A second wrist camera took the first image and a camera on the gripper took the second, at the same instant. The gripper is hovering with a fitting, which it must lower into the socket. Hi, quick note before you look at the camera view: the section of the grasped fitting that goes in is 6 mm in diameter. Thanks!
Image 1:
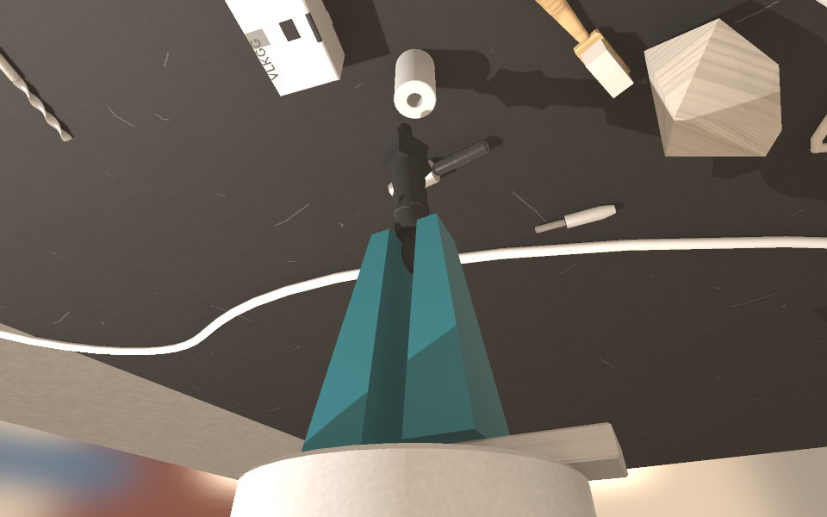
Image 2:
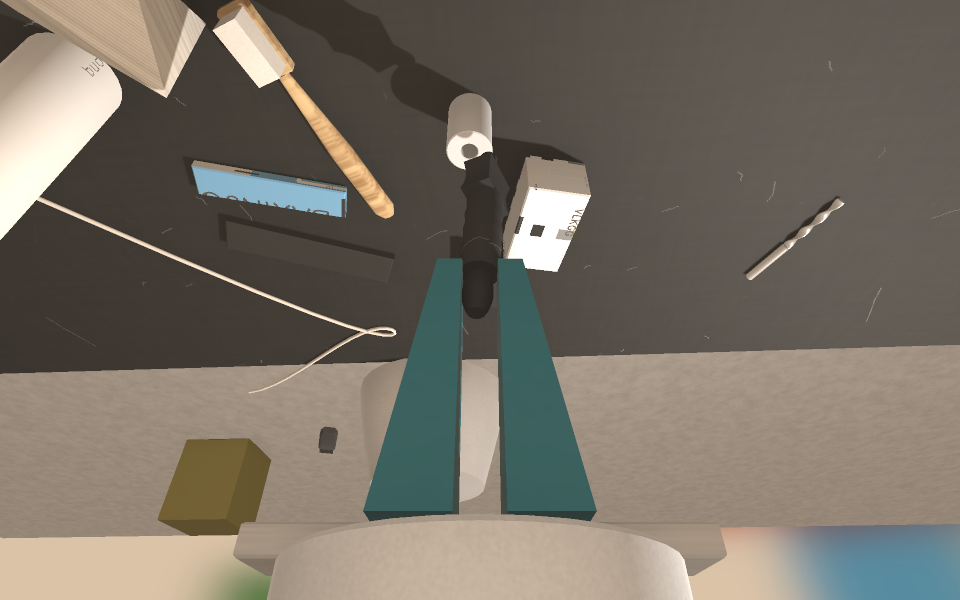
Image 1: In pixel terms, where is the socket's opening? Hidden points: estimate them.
(415, 100)
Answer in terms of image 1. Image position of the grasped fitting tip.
(403, 129)
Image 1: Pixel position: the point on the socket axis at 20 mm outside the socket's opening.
(415, 131)
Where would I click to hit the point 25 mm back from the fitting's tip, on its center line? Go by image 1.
(407, 171)
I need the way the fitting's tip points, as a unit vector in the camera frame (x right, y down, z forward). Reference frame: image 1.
[-0.07, -0.79, 0.61]
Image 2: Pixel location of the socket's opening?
(469, 151)
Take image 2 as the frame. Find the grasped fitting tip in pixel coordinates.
(488, 158)
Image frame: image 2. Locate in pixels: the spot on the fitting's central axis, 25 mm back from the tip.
(484, 204)
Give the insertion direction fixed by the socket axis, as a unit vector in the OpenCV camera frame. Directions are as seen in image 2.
[0.00, -0.79, 0.62]
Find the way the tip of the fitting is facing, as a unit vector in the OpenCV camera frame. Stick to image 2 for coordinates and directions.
[0.06, -0.76, 0.65]
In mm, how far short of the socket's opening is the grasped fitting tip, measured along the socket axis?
9.5 mm
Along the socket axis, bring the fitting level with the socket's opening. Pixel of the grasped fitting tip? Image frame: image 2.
(488, 142)
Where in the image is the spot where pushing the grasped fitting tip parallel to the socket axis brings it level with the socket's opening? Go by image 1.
(404, 115)
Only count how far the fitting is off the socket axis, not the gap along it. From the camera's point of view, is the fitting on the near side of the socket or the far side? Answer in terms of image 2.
The near side.
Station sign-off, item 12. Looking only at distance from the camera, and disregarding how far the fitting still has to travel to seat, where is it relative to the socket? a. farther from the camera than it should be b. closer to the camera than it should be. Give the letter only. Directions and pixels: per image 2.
b
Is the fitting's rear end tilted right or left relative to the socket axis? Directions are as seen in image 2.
Left
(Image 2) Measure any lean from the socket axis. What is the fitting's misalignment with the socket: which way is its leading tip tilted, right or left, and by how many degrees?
Right, 3 degrees
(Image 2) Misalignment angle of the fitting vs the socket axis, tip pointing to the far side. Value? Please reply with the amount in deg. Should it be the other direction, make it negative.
2
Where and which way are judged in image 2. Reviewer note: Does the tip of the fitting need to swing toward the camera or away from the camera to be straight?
The tip needs to swing 2° toward the camera.
